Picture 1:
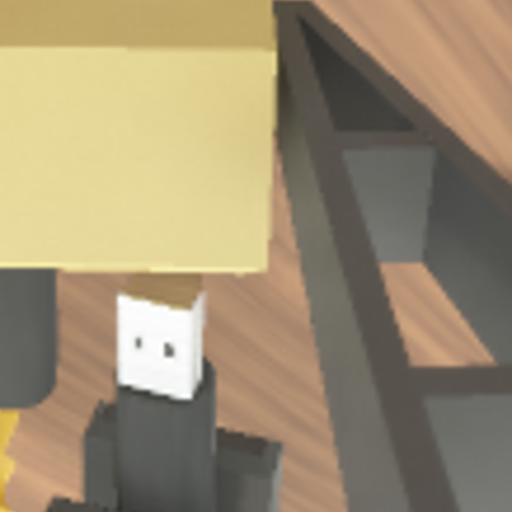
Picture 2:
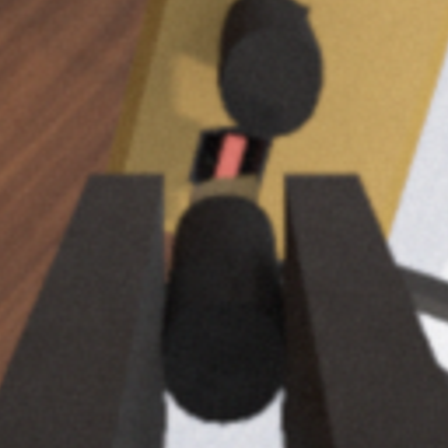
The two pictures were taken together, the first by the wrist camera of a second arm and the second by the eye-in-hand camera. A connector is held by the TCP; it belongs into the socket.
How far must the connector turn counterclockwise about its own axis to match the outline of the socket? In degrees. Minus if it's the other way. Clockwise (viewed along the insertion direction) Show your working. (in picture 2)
Across its tip, its midline runs from (191, 214) to (259, 210)
Matched to the socket, that would run from (192, 204) to (257, 220)
So it's rolled about 18° counterclockwise
Final answer: -18
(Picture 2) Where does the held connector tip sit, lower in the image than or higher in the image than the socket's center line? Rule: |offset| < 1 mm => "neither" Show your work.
Tip at (225, 212), socket at (229, 164)
Gap along the axis ≈ 16.0 mm
Pushed straight in, it lands at (225, 175)
Its miss has a component of 11.0 px down in the image
Scale that way ≈ 8.07 px/mm
Offset = 11.0 / 8.07 = 1.4 mm
Final answer: lower
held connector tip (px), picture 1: (165, 282)
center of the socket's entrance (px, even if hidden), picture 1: (152, 154)
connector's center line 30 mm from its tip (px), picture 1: (165, 494)
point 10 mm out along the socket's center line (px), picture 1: (152, 236)
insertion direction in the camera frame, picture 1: [-0.01, -0.90, -0.43]
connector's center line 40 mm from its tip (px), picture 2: (223, 354)
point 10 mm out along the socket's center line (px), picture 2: (229, 185)
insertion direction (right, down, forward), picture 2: [0.00, -0.28, 0.96]
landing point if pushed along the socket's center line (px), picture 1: (166, 154)
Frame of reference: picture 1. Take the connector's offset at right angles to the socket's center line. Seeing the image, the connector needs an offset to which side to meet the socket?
The left
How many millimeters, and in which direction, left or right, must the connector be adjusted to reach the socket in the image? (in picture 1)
1.4 mm, left
